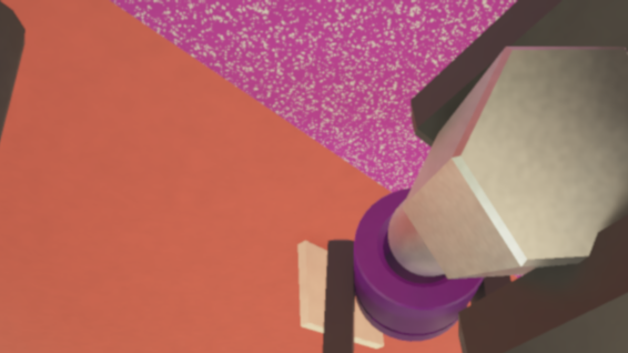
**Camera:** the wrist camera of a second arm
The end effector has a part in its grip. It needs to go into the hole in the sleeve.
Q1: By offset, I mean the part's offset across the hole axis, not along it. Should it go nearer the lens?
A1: No
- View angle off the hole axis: 28°

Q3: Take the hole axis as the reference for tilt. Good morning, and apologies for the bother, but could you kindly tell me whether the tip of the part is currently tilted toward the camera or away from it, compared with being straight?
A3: Away

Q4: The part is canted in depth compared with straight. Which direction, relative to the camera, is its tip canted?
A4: Away from the camera
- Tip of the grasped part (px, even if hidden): (427, 235)
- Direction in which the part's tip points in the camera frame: [-0.13, 0.02, 0.99]
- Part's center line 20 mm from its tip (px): (461, 216)
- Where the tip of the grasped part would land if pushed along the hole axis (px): (418, 268)
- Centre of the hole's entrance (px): (422, 245)
